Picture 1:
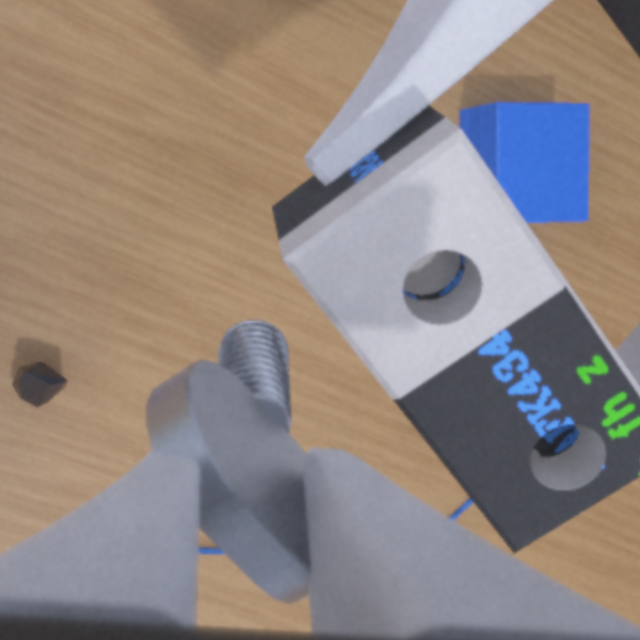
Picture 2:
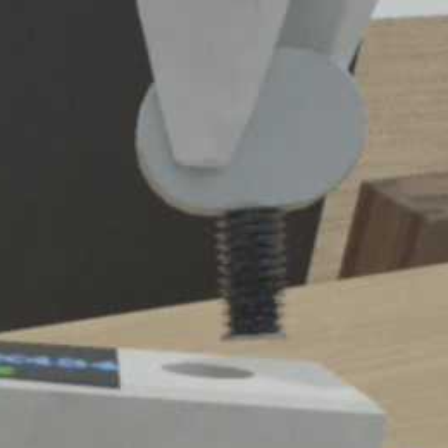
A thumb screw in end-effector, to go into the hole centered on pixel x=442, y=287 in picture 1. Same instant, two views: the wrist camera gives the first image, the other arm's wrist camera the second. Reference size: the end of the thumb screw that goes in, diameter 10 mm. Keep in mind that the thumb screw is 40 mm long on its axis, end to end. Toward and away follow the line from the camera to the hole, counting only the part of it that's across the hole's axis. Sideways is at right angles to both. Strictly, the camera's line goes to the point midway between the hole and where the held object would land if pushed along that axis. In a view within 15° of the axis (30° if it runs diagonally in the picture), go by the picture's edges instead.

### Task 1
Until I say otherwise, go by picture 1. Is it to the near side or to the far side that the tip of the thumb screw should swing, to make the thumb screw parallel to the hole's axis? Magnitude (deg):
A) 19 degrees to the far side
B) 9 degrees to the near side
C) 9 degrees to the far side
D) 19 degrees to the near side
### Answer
C
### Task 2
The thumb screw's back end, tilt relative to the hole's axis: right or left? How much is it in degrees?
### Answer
6 degrees left
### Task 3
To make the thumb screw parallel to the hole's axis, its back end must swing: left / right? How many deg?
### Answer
6 degrees right
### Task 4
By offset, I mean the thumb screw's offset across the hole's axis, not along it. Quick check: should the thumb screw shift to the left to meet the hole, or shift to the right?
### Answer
It should shift to the right.
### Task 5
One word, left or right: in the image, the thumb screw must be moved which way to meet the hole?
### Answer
right
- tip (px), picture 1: [253, 347]
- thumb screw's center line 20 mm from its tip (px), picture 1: [252, 433]
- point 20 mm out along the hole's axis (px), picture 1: [477, 340]
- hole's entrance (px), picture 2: [207, 370]
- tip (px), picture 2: [253, 339]
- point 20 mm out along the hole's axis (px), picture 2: [224, 195]
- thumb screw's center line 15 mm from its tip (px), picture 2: [250, 233]
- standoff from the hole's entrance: 0.0010 m
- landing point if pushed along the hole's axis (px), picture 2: [253, 346]
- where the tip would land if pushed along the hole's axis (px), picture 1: [253, 345]
